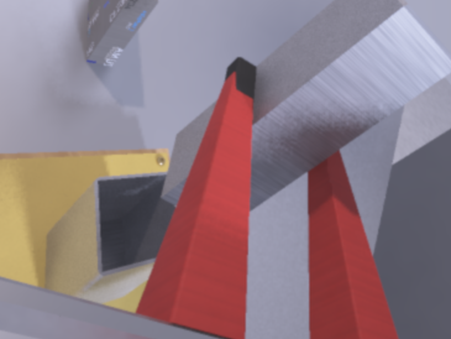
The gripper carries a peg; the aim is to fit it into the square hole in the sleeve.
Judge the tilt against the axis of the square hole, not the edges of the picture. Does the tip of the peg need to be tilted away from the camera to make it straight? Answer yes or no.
yes
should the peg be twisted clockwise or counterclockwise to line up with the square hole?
counterclockwise
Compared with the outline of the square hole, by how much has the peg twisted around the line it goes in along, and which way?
Clockwise, 27°.
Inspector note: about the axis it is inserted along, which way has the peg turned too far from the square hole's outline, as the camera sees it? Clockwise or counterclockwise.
clockwise
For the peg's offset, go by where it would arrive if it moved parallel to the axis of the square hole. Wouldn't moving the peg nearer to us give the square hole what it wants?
Yes
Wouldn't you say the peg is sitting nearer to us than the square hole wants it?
No
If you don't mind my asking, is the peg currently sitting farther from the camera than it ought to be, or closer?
farther
